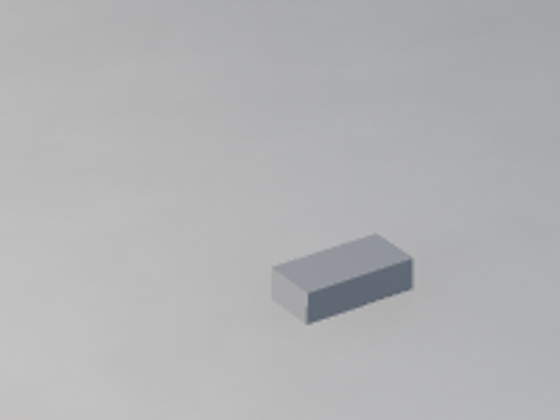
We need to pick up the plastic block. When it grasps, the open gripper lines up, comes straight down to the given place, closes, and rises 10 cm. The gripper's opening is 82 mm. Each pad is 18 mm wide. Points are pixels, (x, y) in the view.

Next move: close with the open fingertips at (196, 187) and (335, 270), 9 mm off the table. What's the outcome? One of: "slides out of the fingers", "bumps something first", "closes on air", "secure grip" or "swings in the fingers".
bumps something first
